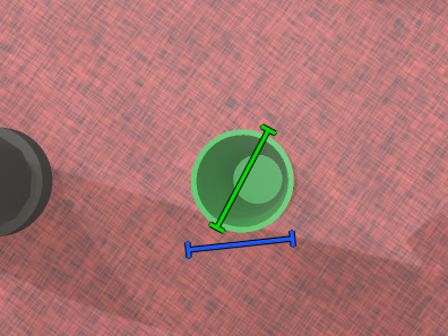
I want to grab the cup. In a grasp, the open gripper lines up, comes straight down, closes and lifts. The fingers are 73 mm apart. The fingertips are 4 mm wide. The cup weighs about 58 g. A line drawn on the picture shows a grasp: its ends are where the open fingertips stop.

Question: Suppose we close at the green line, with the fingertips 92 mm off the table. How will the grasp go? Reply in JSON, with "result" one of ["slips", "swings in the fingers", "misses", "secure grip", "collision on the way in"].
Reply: {"result": "secure grip"}
